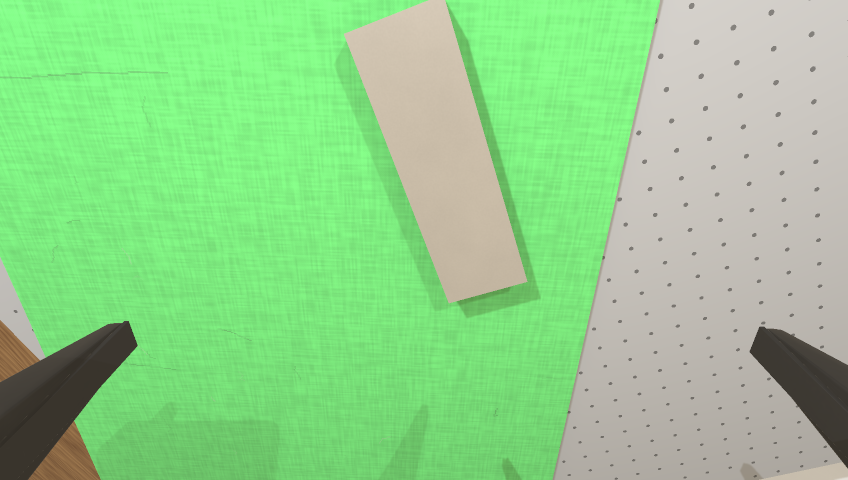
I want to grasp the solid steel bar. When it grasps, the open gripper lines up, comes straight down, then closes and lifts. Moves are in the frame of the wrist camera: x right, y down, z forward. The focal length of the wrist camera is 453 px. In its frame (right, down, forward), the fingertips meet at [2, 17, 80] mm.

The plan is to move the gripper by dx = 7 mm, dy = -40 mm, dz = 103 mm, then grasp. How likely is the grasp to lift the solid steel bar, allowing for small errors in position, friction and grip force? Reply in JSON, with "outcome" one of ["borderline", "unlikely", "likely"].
{"outcome": "unlikely"}
